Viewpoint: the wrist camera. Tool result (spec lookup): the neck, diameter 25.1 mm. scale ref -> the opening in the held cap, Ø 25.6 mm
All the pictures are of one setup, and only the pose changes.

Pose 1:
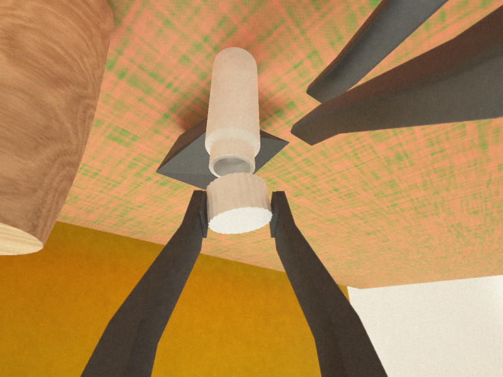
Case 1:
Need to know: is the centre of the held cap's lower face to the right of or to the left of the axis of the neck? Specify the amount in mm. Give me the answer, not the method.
2.5 mm right
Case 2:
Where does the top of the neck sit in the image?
(232, 169)
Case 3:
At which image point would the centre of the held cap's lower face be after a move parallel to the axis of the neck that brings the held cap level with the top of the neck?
(236, 169)
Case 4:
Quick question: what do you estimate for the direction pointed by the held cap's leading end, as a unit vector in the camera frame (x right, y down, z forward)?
[-0.17, -0.86, 0.49]
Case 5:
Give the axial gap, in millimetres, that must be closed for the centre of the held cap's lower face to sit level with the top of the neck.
13.1 mm

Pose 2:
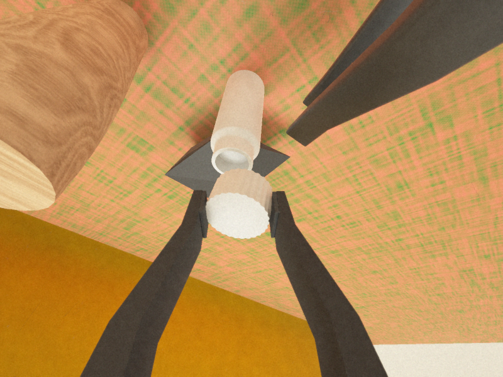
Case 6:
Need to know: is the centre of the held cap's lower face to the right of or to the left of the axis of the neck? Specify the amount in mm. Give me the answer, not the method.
9.0 mm right
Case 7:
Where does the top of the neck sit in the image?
(232, 163)
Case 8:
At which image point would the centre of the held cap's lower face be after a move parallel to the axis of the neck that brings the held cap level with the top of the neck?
(247, 161)
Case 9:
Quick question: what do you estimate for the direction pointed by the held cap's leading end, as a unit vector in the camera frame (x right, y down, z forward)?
[0.16, -0.64, 0.75]
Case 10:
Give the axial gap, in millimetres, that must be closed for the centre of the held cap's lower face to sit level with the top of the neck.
23.4 mm

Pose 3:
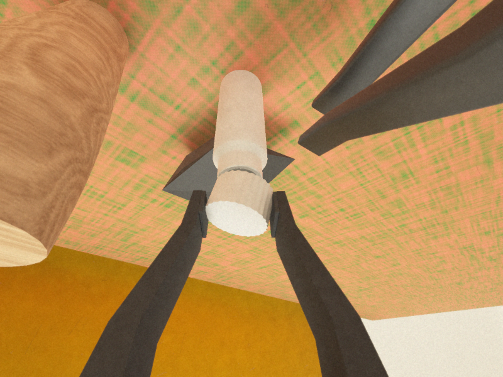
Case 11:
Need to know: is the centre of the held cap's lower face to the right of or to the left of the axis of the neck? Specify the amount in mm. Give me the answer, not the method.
2.7 mm right
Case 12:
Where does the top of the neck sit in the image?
(239, 180)
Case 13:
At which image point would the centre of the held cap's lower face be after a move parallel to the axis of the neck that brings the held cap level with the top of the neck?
(244, 179)
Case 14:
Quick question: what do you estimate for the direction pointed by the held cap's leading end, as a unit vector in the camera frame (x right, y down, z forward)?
[0.22, -0.78, 0.59]
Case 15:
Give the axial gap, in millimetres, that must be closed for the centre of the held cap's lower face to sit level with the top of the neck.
7.4 mm
